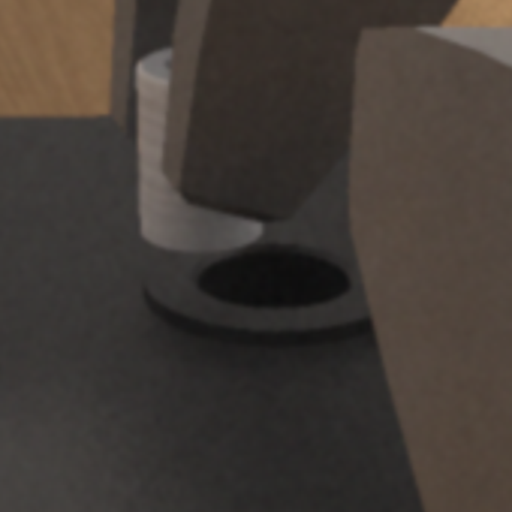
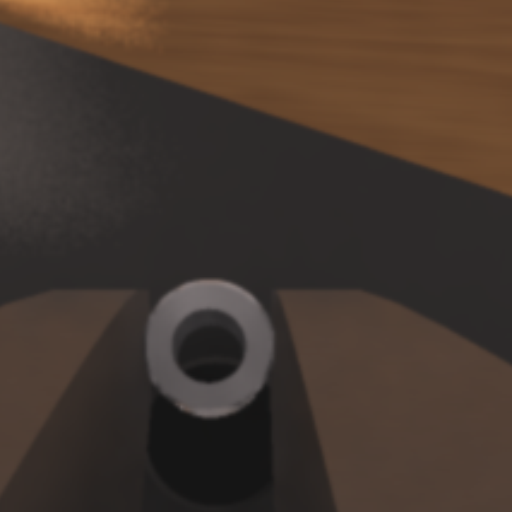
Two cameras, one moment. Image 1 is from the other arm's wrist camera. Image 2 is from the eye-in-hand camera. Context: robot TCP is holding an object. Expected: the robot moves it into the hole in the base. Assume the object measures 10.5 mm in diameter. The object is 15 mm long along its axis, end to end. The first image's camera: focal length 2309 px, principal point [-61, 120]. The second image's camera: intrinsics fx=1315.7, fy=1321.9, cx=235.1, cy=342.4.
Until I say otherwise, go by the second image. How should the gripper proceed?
Shift the object 6.8 mm toward the bottom of the picture. Then push it straight in.
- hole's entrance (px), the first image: [273, 275]
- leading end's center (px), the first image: [201, 228]
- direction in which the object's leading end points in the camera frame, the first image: [0.05, 0.94, 0.33]
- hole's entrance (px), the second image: [216, 434]
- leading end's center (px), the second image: [210, 358]
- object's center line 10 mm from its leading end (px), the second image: [209, 350]
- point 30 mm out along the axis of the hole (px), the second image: [211, 433]
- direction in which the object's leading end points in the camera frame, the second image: [-0.01, 0.07, 1.00]
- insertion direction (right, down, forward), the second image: [0.00, 0.07, 1.00]
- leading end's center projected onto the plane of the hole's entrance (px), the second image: [211, 361]
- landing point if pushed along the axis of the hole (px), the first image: [202, 287]
